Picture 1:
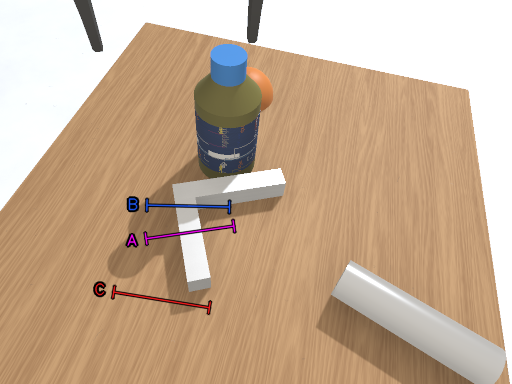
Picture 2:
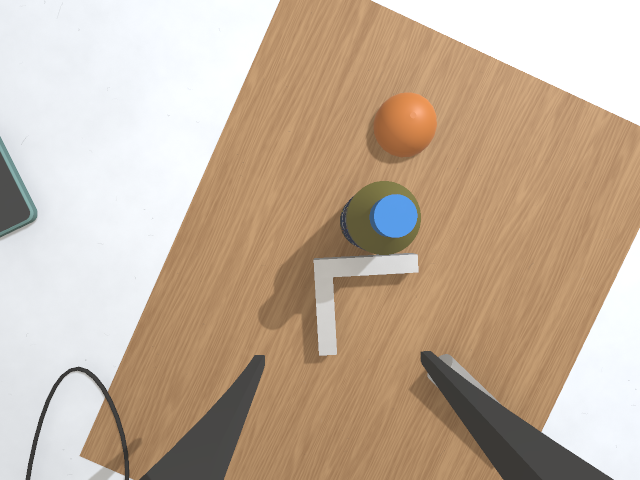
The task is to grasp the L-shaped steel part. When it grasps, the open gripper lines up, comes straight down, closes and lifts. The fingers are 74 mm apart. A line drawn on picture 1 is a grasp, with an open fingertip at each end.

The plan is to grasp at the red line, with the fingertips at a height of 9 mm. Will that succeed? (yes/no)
no
